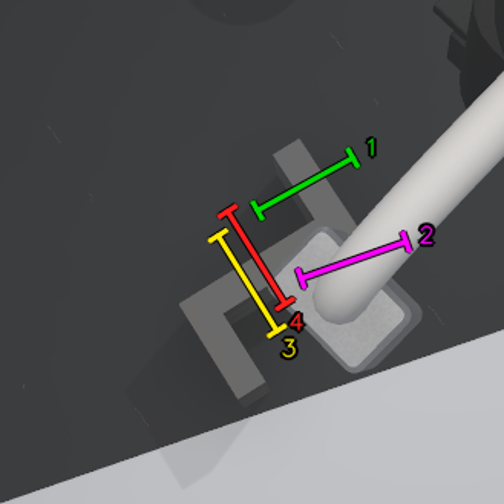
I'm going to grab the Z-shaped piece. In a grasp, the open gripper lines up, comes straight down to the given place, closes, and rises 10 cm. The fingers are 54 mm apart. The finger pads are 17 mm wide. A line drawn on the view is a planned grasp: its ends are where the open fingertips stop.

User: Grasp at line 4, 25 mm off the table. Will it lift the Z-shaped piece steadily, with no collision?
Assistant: Yes
